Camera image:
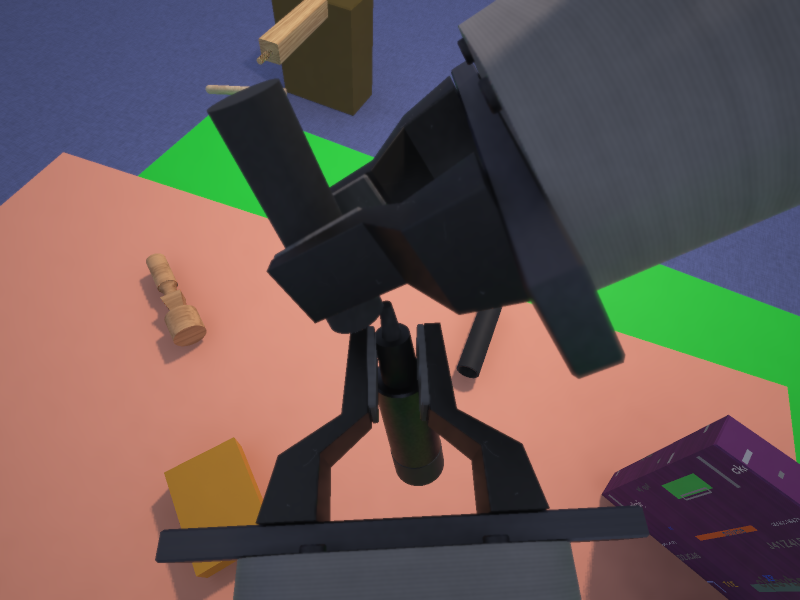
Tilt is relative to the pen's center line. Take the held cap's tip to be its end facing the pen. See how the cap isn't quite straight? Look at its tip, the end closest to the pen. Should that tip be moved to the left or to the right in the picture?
Left

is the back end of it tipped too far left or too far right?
left

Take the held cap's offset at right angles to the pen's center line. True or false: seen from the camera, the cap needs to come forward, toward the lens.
False

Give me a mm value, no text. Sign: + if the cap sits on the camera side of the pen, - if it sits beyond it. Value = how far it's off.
3.0

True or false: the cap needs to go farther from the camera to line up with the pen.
True

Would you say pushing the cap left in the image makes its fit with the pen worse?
Yes

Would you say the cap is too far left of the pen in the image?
Yes

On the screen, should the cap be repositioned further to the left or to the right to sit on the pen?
It should be repositioned further to the right.

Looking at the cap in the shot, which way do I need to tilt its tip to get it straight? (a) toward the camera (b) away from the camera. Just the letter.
b
